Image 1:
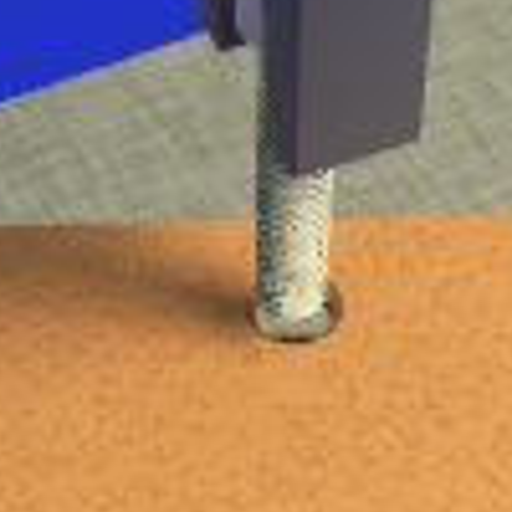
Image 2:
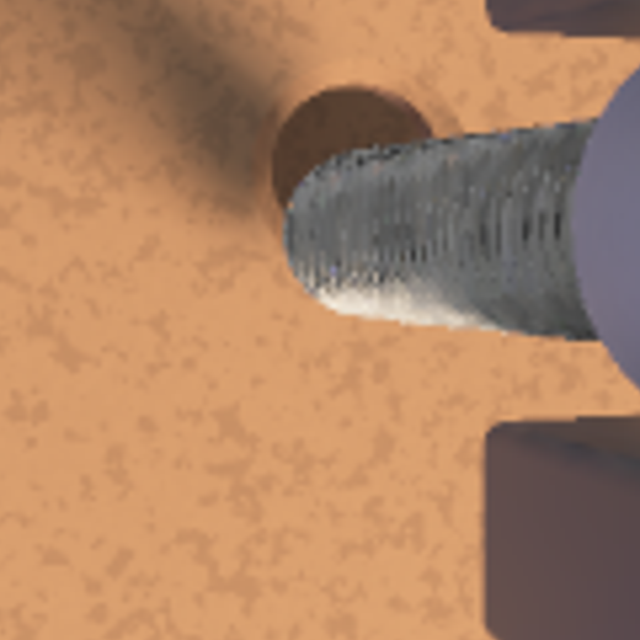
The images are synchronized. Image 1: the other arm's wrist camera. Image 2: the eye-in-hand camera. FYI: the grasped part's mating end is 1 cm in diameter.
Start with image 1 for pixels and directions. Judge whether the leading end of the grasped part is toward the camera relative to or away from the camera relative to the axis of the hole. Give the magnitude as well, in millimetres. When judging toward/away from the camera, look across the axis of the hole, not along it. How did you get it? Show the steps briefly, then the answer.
Image 1: tip at (290, 296), hole at (294, 306)
Image 2: tip at (361, 232), hole at (363, 168)
Let g be the gap along the axis, d the offset away from image 1's camera, and s the offset to the right in image 1
s ≈ -0.5 mm
In image 1 it looks 1.5 mm out along the axis: 0.63 g + 0.77 d = 1.5
In image 2 it looks 3.8 mm across the axis (down is positive): -0.88 d + 0.47 s = 3.8
Solving: g = 8.0 mm, d = -4.6 mm
Final answer: 4.6 mm toward
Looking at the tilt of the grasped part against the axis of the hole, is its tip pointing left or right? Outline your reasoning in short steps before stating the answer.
Tip at (290, 296)
20 mm back along its center line: (293, 196)
If it were straight, that would be at (287, 198)
The difference has a component of 6.3 px right
At about 7.63 px/mm, that's 6.3 / 7.63 = 0.8 mm
Its rear end leans asin(0.8 / 20) = 2° that way, so its tip points left
Final answer: left
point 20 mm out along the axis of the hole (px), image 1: (291, 213)
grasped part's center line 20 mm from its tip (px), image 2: (477, 231)
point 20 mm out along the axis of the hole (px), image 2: (455, 158)
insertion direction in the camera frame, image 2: [-0.43, 0.06, 0.90]
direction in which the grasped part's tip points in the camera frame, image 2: [-0.47, 0.06, 0.88]
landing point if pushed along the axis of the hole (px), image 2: (330, 232)
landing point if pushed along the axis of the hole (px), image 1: (291, 331)
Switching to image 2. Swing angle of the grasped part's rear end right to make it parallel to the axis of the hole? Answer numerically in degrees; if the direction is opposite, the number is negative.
-3
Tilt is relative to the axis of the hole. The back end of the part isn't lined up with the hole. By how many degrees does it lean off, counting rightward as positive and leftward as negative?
+3°
